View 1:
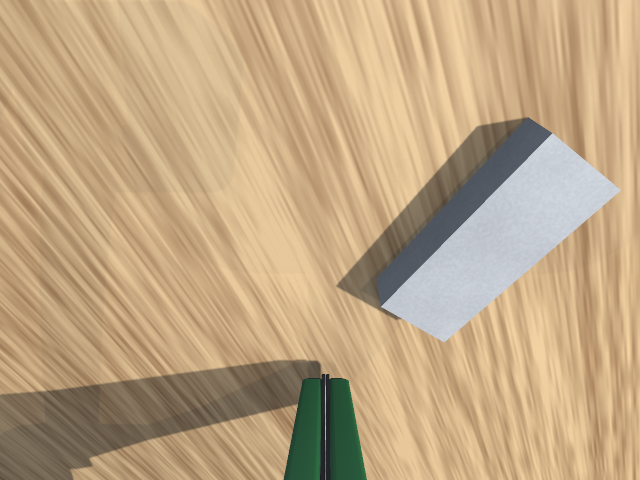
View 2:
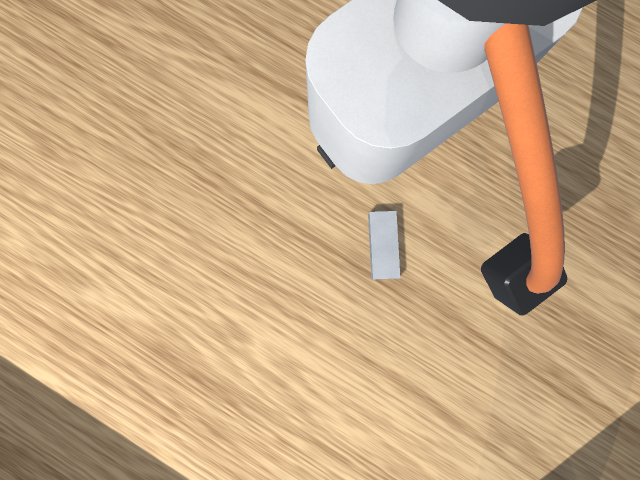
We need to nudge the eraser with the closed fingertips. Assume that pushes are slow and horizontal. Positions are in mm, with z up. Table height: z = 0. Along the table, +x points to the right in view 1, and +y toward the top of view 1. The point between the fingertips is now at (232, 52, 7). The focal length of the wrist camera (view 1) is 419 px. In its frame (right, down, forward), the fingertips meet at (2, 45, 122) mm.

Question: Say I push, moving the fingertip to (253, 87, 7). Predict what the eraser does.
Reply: It slides along with almost no turn.
